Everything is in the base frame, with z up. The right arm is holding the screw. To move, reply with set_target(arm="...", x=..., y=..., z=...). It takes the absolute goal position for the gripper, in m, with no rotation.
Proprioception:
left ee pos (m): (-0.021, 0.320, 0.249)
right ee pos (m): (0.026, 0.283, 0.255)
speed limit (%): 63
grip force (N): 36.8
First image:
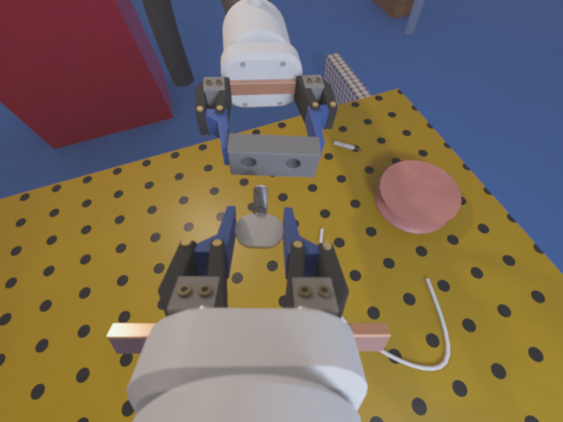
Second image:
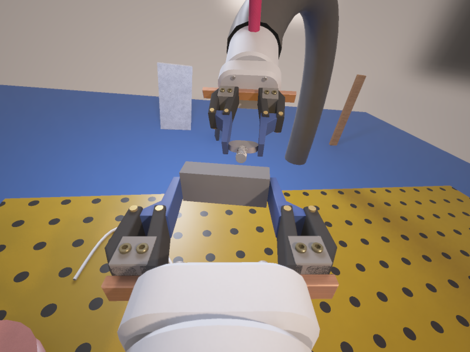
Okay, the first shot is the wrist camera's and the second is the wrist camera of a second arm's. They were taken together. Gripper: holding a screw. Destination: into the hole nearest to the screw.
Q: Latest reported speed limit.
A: 63%

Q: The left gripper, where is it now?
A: (-0.021, 0.320, 0.249)
